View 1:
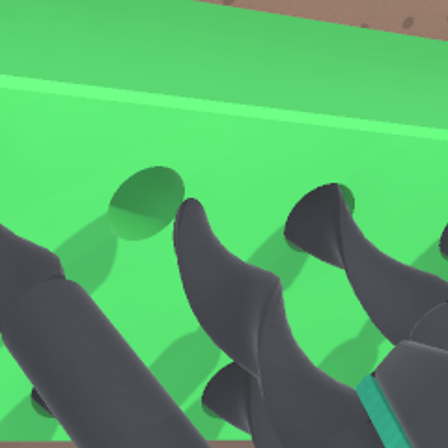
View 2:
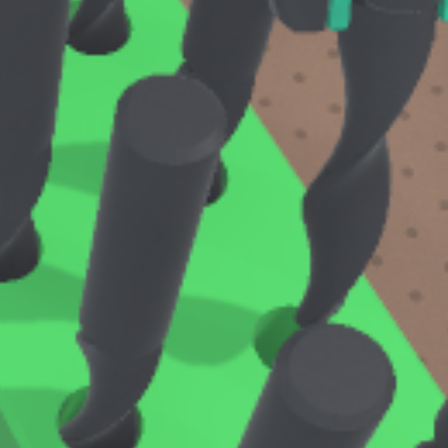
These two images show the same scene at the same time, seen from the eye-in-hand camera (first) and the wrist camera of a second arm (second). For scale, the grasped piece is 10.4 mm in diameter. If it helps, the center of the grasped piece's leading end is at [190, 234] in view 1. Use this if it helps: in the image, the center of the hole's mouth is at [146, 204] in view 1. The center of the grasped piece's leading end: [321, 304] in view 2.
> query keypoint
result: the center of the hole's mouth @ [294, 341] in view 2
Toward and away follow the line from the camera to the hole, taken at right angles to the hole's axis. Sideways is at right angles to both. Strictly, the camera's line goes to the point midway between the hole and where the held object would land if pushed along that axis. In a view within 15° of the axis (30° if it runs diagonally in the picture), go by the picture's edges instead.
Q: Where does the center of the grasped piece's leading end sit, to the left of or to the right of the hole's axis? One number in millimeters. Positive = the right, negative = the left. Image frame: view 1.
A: 1.5
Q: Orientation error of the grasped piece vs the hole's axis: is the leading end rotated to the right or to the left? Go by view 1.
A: right
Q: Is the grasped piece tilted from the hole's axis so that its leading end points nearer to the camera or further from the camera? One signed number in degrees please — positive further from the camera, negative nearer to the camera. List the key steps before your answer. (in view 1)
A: Leading end at [190, 234]
30 mm back along its center line: [284, 362]
If it were straight, that would be at [327, 380]
The difference has a component of 36.6 px nearer to the camera
At about 5.61 px/mm, that's 36.6 / 5.61 = 6.5 mm
Its back end leans asin(6.5 / 30) = 13° that way, so its leading end points further from the camera
=> 13
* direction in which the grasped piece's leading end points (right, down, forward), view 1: [-0.19, -0.50, 0.84]
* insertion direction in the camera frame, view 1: [-0.37, -0.57, 0.73]
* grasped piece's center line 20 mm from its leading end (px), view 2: [348, 188]
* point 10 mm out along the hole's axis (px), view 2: [310, 304]
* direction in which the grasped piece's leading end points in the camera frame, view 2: [-0.02, 0.65, 0.76]
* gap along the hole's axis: 9.7 mm
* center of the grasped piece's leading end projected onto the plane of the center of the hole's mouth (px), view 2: [305, 340]
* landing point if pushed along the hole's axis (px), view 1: [153, 194]
